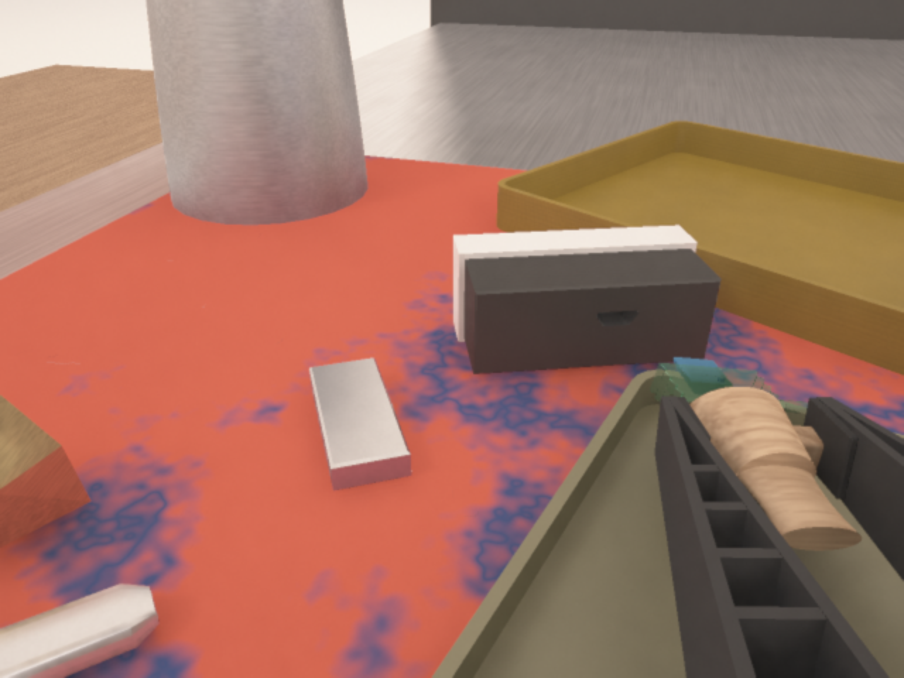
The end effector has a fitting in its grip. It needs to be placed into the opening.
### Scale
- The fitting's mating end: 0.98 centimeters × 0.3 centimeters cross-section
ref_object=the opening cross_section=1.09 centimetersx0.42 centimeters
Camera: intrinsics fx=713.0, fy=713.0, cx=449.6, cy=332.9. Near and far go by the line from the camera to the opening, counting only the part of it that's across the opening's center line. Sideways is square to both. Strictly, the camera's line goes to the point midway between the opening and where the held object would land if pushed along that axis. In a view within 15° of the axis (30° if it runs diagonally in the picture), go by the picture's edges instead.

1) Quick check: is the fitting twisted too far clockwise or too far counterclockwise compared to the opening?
clockwise
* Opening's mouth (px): [617, 318]
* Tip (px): [691, 364]
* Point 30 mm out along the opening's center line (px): [660, 385]
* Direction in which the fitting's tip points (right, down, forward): [-0.11, -0.50, 0.86]
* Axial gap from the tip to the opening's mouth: 2.51 cm
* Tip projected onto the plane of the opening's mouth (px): [651, 310]
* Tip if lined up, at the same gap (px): [652, 373]
